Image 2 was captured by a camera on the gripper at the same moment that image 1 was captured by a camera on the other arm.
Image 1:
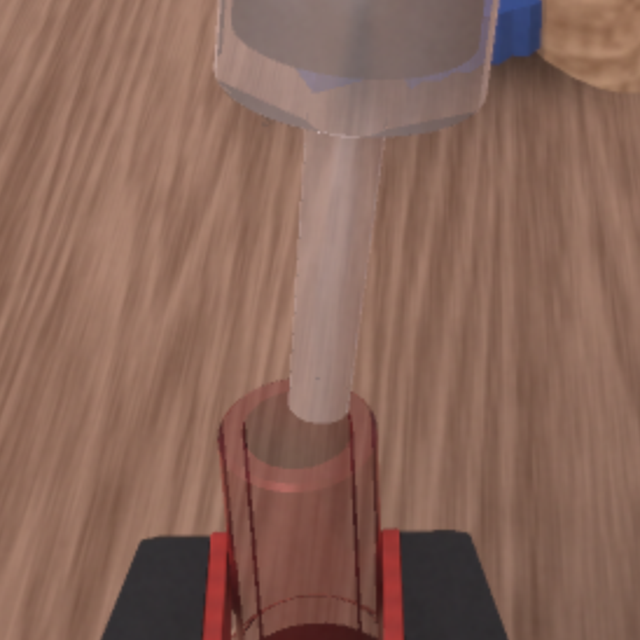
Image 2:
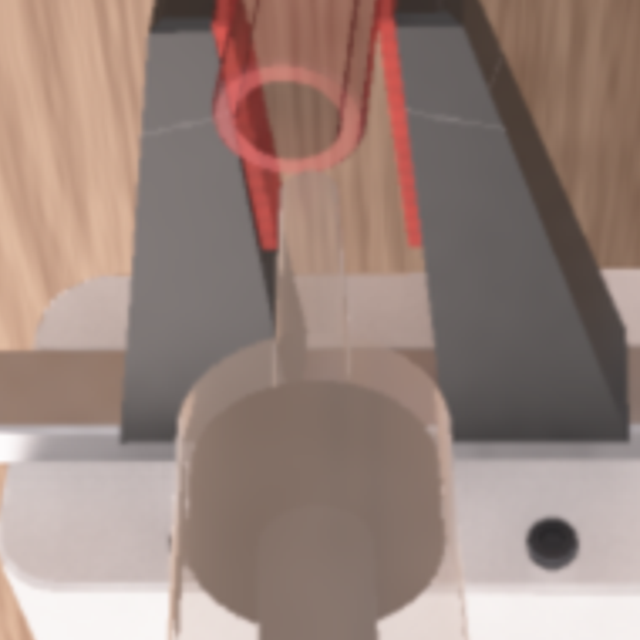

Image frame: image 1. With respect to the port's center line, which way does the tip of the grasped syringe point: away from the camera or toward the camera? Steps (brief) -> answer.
If it were straight, the grasped syringe would be seen about 49° from end-on
It's seen about 54° from end-on
Its tail end leans 54 - 49 = 5° away from the camera, so its tip points toward the camera
=> Toward
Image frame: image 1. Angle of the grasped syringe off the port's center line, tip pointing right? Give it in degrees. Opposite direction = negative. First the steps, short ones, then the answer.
Tip at [318, 404]
20 mm back along its center line: [344, 142]
If it were straight, that would be at [304, 156]
The difference has a component of 41.0 px right
At about 15.72 px/mm, that's 41.0 / 15.72 = 2.6 mm
Its tail end leans asin(2.6 / 20) = 7° that way, so its tip points left
=> -7
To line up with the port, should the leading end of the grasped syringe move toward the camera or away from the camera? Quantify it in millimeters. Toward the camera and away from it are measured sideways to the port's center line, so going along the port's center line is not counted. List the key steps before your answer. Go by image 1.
Image 1: tip at [318, 404], port at [297, 428]
Image 2: tip at [309, 193], port at [288, 120]
Let g be the gap along the axis, d the offset away from image 1's camera, and s the offset to the right in image 1
s ≈ 1.6 mm
In image 1 it looks 1.4 mm out along the axis: 0.74 g + 0.67 d - 0.01 s = 1.4
In image 2 it looks 4.9 mm out along the axis: 0.69 g - 0.7 d - 0.21 s = 4.9
Solving: g = 4.6 mm, d = -3.0 mm
=> 3.0 mm away
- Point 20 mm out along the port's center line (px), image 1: [282, 194]
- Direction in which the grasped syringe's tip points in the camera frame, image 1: [-0.09, 0.94, 0.34]
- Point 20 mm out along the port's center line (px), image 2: [255, 324]
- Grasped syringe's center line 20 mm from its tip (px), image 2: [313, 384]
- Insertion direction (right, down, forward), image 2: [0.08, -0.63, 0.77]
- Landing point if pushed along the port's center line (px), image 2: [316, 148]
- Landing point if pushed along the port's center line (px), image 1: [321, 456]
